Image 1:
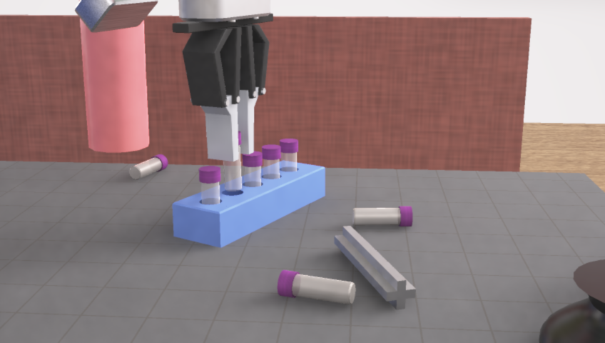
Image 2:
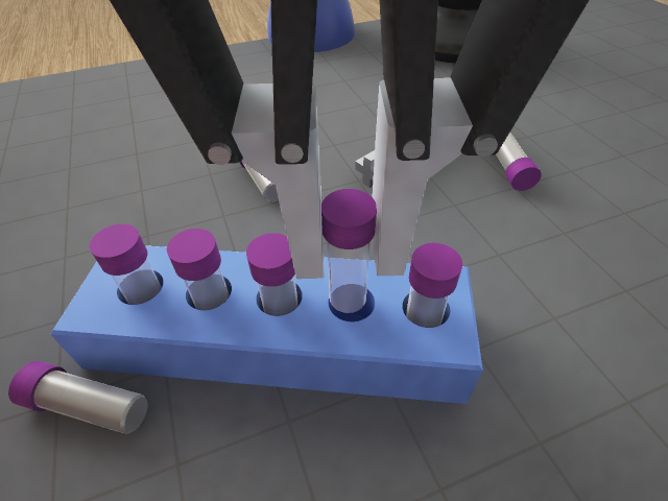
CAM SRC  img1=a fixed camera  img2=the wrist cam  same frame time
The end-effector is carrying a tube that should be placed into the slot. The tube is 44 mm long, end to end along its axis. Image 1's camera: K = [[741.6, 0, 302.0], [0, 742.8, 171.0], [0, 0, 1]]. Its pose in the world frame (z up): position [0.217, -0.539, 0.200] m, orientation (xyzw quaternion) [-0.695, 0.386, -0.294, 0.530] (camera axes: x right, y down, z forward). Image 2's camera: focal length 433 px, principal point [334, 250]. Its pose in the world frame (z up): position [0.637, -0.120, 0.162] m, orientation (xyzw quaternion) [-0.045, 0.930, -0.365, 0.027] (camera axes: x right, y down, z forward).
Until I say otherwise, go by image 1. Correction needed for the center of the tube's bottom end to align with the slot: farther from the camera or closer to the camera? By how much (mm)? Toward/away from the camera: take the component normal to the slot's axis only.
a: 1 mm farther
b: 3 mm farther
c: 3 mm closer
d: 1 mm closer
d
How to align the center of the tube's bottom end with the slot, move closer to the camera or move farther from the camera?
Closer
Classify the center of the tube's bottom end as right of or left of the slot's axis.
Right
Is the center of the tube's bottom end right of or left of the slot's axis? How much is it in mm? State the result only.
1 mm right
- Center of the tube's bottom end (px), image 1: [233, 189]
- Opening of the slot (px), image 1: [232, 192]
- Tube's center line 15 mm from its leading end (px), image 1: [232, 170]
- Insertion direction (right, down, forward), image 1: [0.00, 0.96, 0.26]
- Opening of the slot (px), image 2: [351, 302]
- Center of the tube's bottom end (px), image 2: [347, 299]
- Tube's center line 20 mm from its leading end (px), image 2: [348, 262]
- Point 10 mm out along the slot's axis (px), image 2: [351, 284]
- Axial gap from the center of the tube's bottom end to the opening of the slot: 2 mm
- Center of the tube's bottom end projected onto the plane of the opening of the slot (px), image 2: [347, 302]
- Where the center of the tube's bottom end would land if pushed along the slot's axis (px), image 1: [233, 191]
